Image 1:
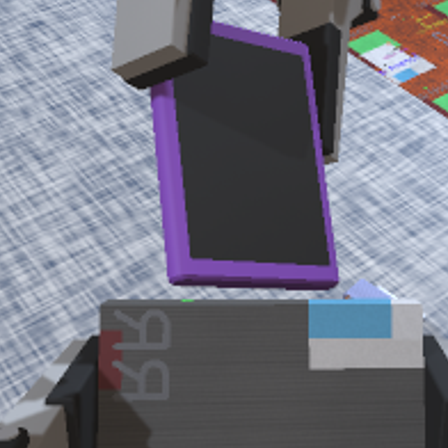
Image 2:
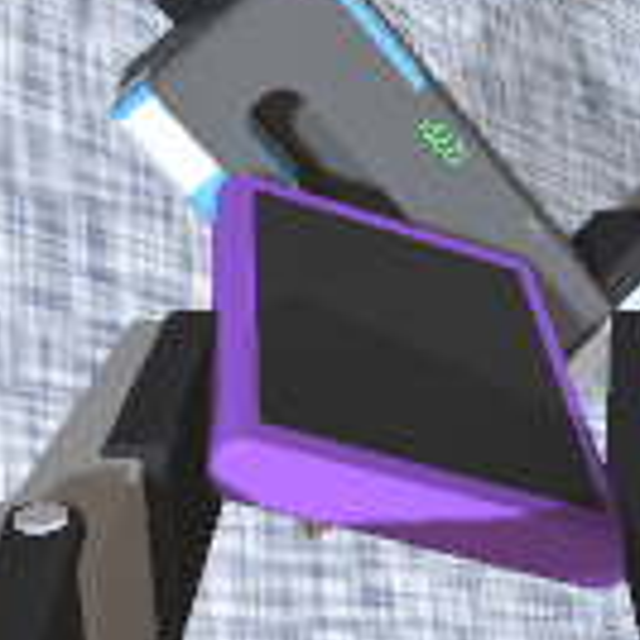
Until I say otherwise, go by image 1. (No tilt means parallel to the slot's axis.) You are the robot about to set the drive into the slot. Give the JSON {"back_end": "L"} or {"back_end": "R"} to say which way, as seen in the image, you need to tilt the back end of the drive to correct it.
{"back_end": "R"}
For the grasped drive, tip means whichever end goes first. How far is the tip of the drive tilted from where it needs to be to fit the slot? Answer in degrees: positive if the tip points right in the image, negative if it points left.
+6°
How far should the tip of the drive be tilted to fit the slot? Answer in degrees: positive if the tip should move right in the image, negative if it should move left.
-6°
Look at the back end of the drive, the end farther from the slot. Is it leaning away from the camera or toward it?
Away
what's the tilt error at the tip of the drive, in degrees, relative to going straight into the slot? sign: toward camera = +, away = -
+4°
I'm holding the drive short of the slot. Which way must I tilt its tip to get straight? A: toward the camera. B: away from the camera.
B
